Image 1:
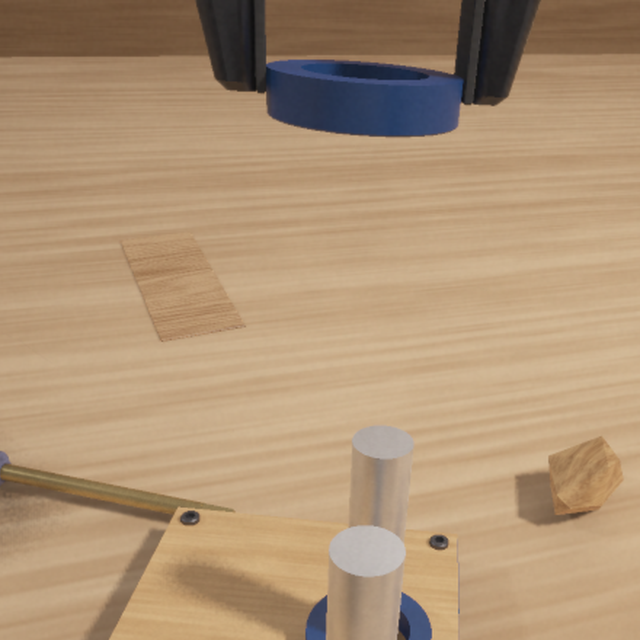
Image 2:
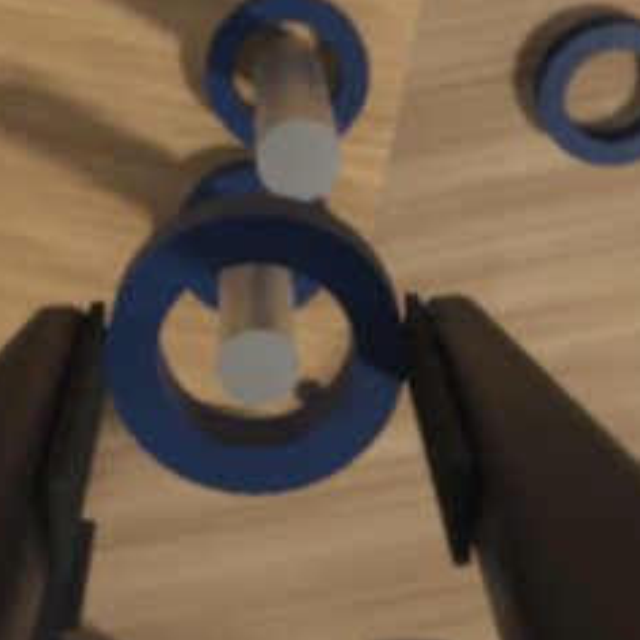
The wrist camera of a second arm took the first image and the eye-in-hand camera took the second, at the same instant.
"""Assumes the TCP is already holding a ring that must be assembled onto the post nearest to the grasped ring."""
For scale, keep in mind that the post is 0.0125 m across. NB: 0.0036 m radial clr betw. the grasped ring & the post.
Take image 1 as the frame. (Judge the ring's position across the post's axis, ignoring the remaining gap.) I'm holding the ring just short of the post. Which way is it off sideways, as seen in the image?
Left.
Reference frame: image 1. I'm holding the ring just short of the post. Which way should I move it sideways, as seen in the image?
Right.
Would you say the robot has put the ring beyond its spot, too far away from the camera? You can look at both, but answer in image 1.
No
